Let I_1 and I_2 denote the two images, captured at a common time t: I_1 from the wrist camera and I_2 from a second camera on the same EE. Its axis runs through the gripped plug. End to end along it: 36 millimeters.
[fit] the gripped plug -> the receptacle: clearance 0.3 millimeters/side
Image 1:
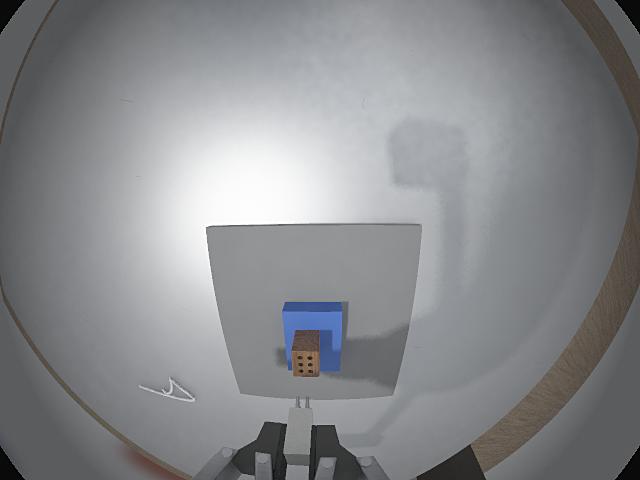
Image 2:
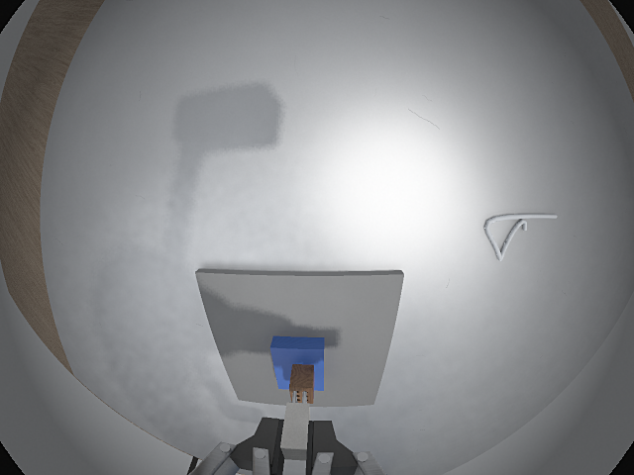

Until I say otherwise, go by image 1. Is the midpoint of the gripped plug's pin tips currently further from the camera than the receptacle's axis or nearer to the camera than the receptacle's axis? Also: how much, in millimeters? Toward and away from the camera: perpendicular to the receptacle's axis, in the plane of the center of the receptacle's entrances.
Further, 18 mm

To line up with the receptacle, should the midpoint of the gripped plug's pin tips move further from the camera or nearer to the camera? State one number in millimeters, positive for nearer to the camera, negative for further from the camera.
+18

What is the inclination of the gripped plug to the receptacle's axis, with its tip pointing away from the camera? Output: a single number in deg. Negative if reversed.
-2.8

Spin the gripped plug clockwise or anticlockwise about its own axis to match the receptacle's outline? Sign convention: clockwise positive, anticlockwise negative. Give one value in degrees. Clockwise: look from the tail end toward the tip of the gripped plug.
0.0
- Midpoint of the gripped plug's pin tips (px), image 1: (303, 402)
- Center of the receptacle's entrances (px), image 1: (305, 365)
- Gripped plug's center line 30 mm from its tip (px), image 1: (298, 450)
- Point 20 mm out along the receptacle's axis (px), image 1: (302, 392)
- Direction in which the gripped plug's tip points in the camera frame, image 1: [0.02, -0.28, 0.96]
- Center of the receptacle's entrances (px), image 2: (301, 396)
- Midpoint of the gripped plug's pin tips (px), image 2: (300, 397)
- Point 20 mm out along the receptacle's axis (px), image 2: (299, 423)
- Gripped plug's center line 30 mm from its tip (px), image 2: (295, 445)
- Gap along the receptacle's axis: 12 mm
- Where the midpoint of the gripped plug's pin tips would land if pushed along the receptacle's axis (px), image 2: (301, 380)
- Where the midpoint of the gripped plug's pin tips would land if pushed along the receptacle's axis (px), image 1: (304, 386)

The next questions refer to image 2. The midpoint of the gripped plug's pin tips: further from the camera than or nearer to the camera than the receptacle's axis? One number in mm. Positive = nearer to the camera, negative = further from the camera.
+18

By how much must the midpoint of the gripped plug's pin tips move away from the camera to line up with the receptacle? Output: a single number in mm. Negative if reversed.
+18
